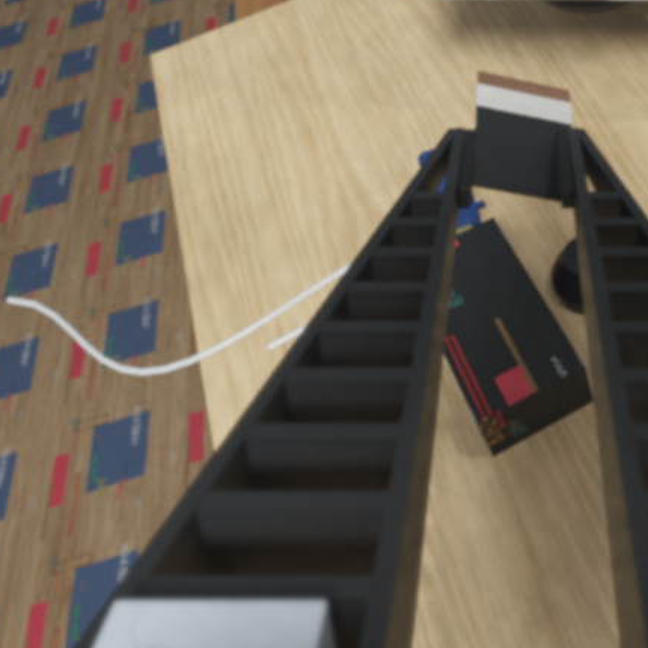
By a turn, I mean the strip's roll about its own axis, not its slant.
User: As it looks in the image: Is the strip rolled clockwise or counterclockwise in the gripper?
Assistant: clockwise
